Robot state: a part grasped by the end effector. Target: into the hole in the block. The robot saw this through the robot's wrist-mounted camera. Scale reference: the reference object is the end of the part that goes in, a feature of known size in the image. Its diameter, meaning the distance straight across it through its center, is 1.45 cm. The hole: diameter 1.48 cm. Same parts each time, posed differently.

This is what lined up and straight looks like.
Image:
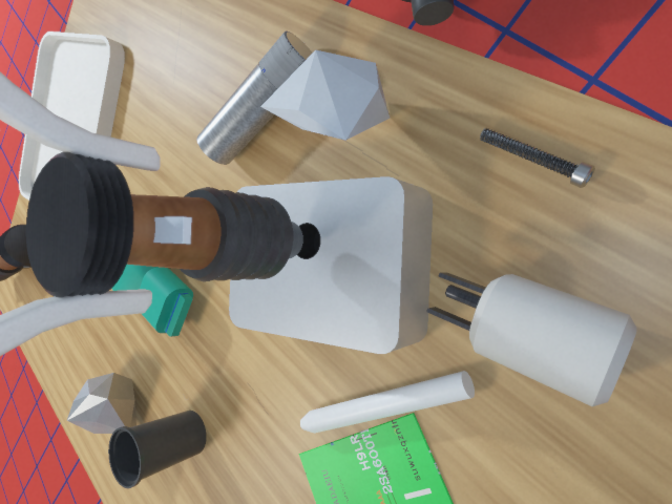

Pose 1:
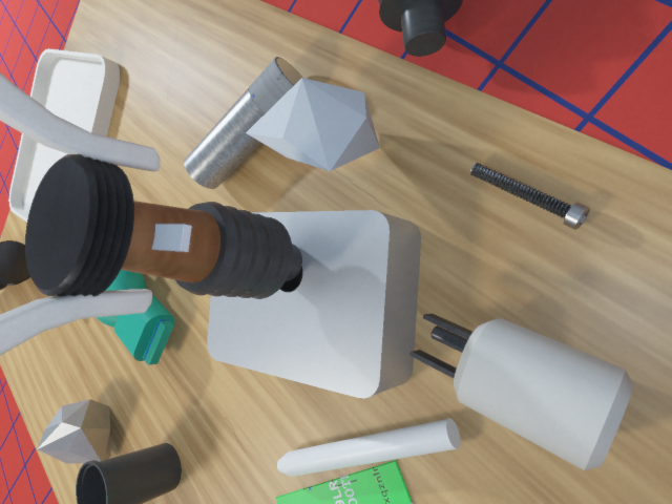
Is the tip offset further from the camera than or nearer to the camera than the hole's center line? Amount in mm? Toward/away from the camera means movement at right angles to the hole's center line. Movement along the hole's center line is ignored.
Nearer, 0.7 mm
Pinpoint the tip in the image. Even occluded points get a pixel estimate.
x=288, y=262
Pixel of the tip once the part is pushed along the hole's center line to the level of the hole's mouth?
x=290, y=262

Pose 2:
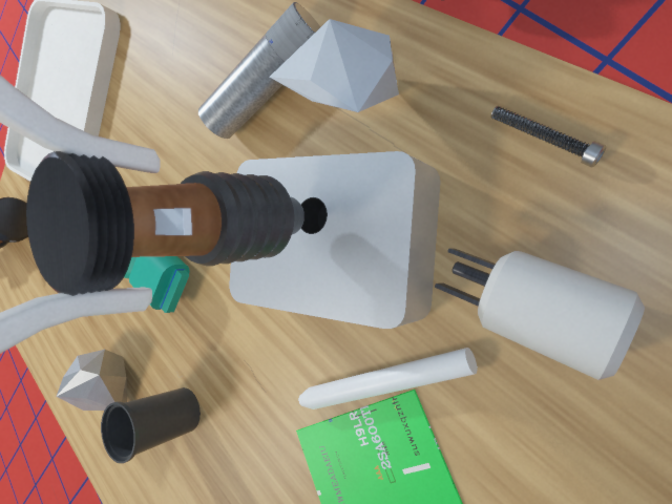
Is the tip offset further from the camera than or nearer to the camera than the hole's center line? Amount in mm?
Further, 2.5 mm
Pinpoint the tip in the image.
x=290, y=215
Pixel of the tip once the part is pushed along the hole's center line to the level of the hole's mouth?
x=306, y=218

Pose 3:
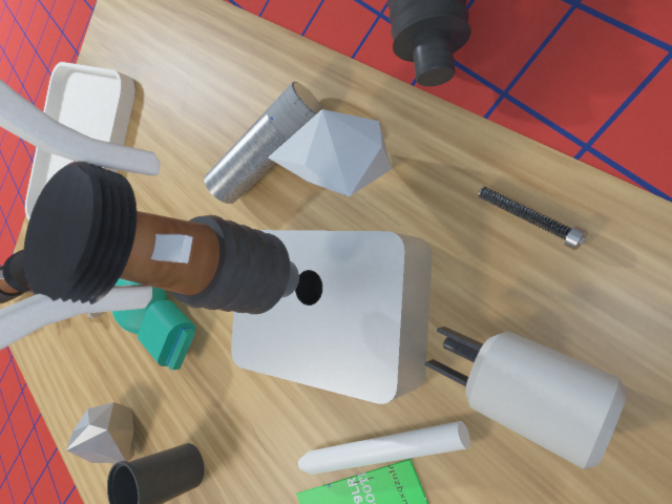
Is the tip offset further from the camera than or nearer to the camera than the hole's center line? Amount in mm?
Nearer, 1.6 mm
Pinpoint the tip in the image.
x=284, y=278
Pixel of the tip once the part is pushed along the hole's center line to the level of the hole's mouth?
x=311, y=279

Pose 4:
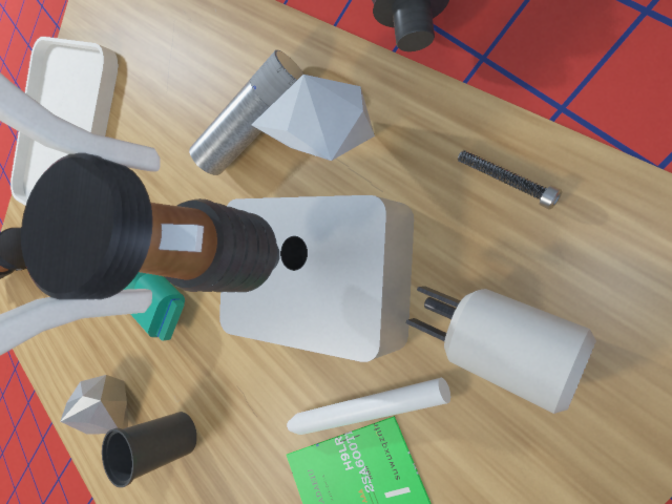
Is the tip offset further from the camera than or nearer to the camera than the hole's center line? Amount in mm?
Further, 1.4 mm
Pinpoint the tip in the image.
x=264, y=255
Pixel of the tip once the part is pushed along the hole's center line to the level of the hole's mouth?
x=291, y=256

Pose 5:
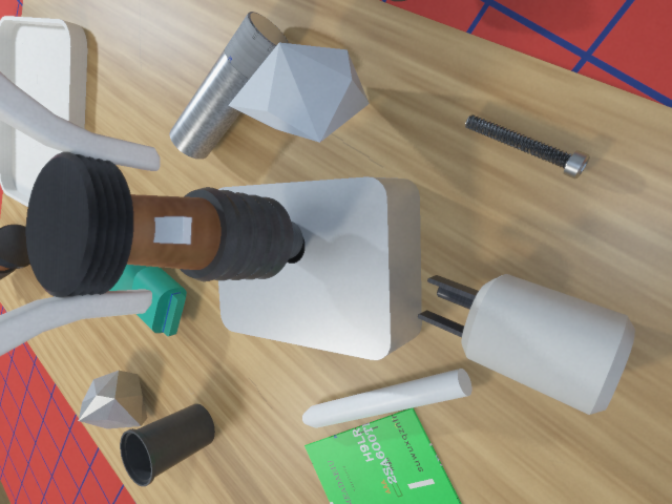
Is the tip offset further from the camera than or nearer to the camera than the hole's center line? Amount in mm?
Nearer, 0.7 mm
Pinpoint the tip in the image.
x=288, y=239
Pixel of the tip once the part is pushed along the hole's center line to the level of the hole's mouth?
x=290, y=239

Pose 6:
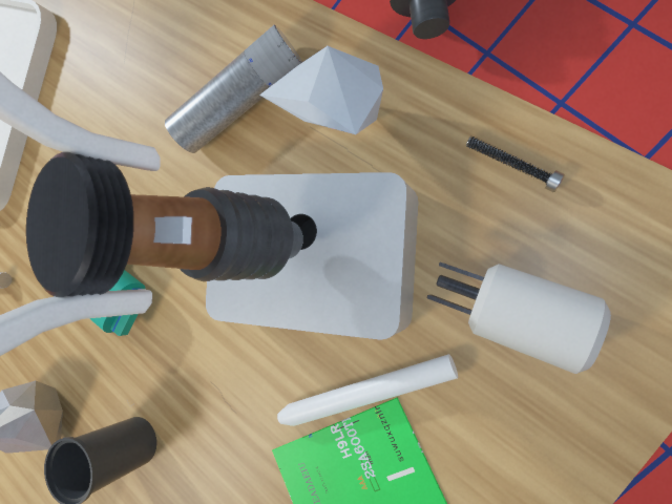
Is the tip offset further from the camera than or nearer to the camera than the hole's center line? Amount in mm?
Nearer, 1.2 mm
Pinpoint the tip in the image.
x=288, y=239
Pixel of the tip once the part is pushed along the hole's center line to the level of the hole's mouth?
x=300, y=242

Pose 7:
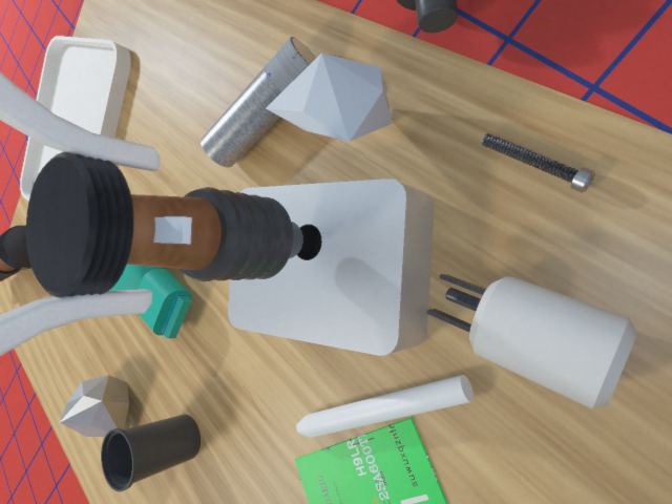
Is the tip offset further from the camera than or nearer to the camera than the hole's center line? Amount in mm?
Further, 0.1 mm
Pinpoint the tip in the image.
x=288, y=239
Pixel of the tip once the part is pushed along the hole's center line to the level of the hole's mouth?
x=307, y=242
